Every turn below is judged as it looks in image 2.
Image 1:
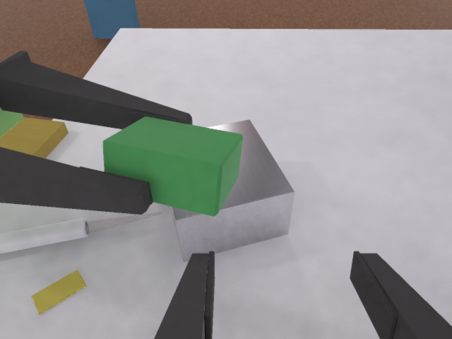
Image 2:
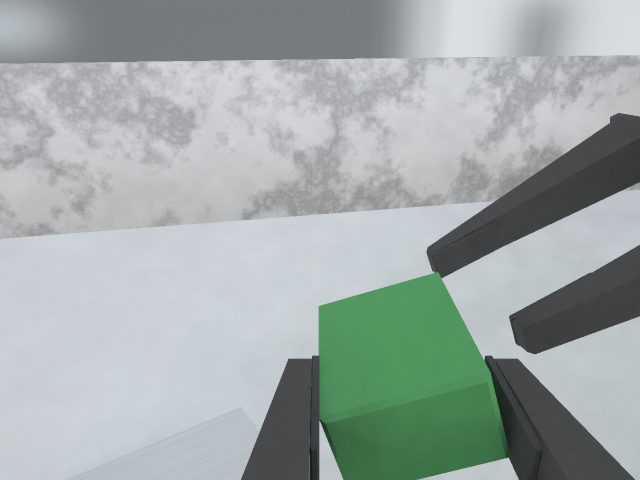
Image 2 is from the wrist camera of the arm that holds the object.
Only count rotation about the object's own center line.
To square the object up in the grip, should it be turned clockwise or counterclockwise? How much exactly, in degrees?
18 degrees clockwise
